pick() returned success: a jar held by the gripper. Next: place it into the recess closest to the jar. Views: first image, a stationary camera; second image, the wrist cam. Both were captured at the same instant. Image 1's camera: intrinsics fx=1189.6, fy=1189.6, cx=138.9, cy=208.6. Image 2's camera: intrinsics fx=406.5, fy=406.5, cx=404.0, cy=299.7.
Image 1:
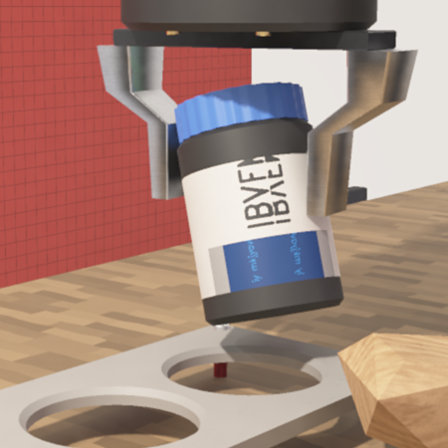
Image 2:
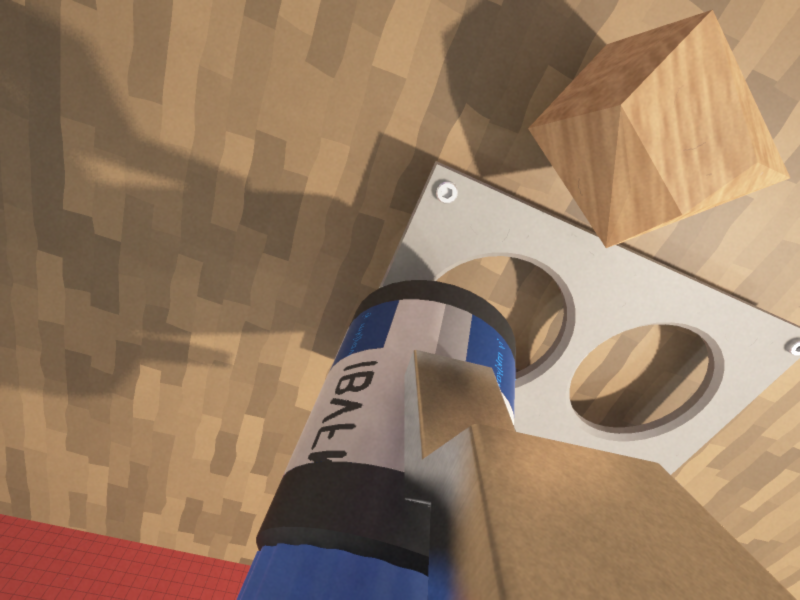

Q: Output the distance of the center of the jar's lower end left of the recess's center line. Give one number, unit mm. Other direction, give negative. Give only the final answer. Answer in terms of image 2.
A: 18.2

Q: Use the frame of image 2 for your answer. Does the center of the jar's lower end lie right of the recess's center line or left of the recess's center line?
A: Left

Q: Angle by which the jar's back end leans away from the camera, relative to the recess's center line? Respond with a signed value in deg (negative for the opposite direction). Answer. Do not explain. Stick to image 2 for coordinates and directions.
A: 11

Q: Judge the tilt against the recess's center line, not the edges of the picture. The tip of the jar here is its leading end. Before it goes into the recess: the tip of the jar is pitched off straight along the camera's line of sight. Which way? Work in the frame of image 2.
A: Toward the lens

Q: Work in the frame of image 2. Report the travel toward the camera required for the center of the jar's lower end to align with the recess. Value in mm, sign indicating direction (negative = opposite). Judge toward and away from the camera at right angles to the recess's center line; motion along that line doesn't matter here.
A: -10.4

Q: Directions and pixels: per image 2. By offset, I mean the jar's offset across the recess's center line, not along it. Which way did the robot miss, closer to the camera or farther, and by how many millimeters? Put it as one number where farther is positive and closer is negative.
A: -10.4 mm

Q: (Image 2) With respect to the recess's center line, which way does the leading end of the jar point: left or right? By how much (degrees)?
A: Right, 16 degrees

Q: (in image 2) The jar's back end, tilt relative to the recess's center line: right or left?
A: Left
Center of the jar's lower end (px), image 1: (275, 315)
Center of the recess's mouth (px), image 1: (244, 368)
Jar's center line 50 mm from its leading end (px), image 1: (250, 171)
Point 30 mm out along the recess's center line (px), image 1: (245, 278)
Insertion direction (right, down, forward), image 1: [0.00, 0.99, 0.17]
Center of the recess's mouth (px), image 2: (491, 329)
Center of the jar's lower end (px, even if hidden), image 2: (432, 338)
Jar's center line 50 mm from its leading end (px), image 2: (391, 516)
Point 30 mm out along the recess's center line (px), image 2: (512, 391)
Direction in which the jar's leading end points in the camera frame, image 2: [0.22, -0.66, 0.72]
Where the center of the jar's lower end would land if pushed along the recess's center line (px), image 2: (430, 315)
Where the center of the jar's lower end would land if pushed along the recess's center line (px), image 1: (275, 353)
